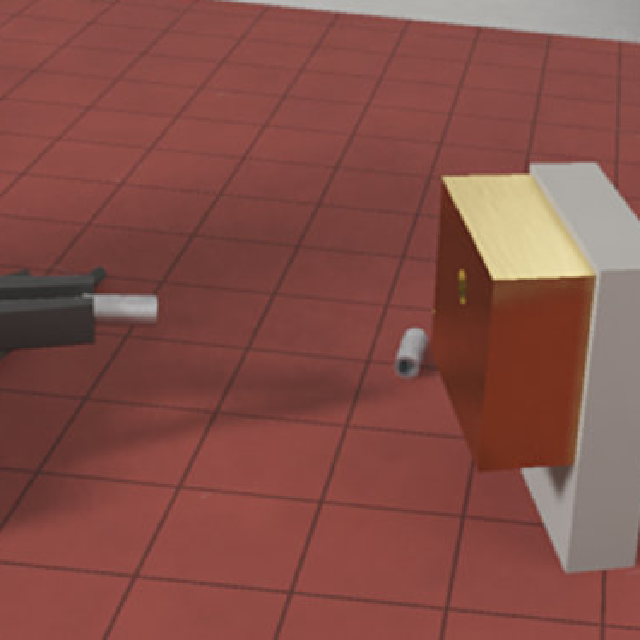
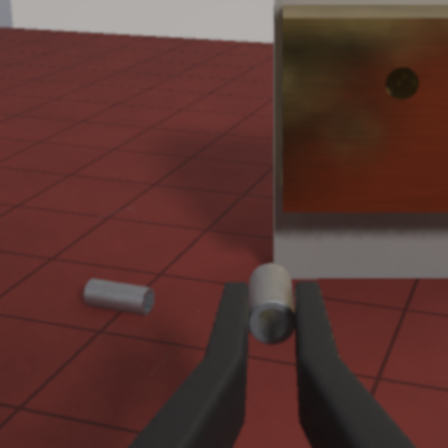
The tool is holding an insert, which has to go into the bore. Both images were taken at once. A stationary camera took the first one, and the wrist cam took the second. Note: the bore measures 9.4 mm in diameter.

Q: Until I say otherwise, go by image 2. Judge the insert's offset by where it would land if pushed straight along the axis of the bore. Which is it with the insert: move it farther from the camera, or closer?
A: Move it closer to the camera, 12.5 mm.

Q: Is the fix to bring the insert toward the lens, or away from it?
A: Toward the lens, 12.5 mm.

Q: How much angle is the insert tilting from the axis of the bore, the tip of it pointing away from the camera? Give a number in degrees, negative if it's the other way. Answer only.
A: 5

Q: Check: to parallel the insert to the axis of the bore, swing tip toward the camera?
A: yes
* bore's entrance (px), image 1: (462, 286)
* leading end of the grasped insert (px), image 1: (155, 311)
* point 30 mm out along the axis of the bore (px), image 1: (353, 291)
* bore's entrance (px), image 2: (402, 83)
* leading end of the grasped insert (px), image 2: (270, 283)
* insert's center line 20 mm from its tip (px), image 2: (272, 323)
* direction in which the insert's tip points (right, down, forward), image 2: [-0.02, -0.21, 0.98]
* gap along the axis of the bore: 80.3 mm
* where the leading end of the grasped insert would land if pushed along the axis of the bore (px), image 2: (270, 162)
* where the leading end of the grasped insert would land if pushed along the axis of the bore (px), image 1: (431, 299)

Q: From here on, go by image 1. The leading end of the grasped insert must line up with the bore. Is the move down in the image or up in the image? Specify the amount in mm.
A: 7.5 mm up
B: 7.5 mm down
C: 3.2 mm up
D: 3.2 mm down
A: C

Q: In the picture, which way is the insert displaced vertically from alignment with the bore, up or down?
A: Down
